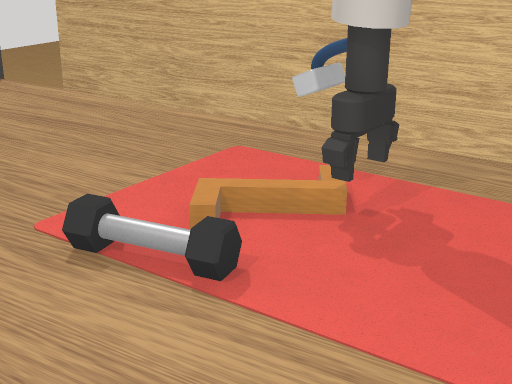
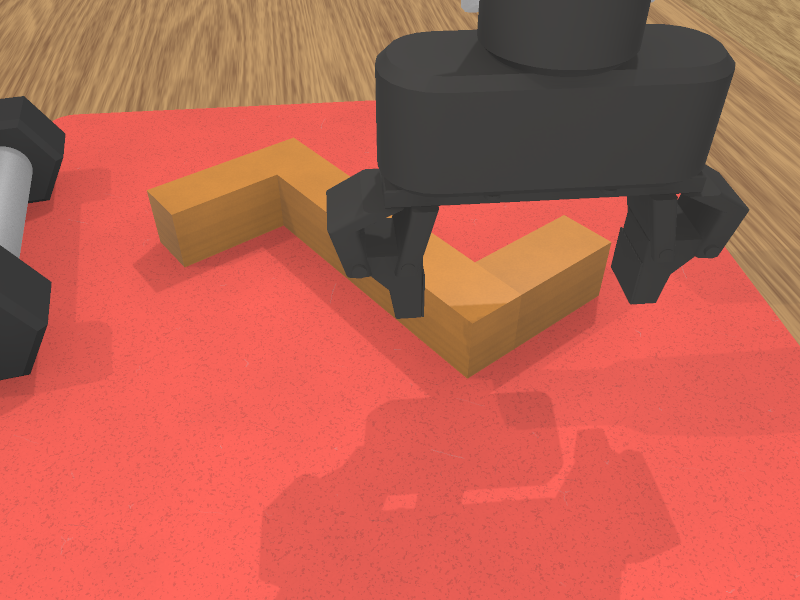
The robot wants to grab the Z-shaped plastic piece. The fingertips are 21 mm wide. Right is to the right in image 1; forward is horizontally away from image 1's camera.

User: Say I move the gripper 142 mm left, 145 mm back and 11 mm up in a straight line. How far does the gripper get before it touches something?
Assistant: All the way
